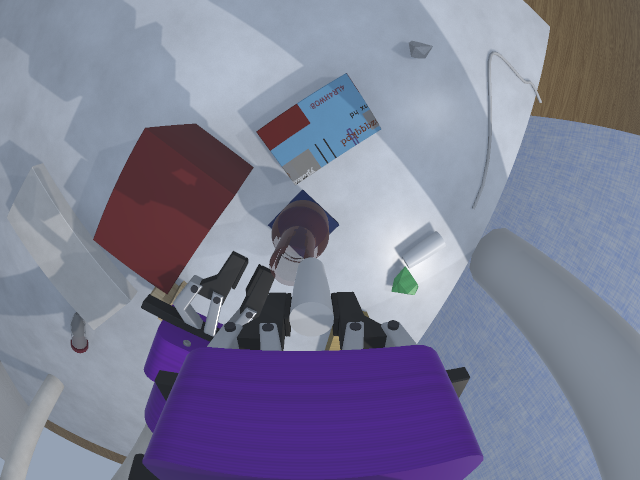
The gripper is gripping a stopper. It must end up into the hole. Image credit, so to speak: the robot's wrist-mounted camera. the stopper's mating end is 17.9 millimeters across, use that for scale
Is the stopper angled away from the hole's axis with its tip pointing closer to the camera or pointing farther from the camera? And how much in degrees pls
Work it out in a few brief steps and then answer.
If it were straight, the stopper would be seen about 23° from end-on
It's seen about 29° from end-on
Its tail end leans 29 - 23 = 6° farther from the camera, so its tip points closer to the camera
Answer: Closer, 6°
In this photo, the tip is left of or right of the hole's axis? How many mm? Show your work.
Tip at (311, 269), hole at (290, 266)
Gap along the axis ≈ 1.9 mm
Pushed straight in, it lands at (311, 268)
Its miss has a component of 20.5 px right
Scale that way ≈ 1.77 px/mm
Offset = 20.5 / 1.77 = 11.6 mm
Answer: Right, 11.6 mm
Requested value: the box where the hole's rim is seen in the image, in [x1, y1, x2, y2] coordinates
[274, 251, 306, 281]
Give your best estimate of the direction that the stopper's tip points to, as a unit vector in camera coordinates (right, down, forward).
[0.00, -0.38, 0.92]
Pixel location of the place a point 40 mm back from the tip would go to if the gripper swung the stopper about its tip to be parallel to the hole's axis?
(306, 305)
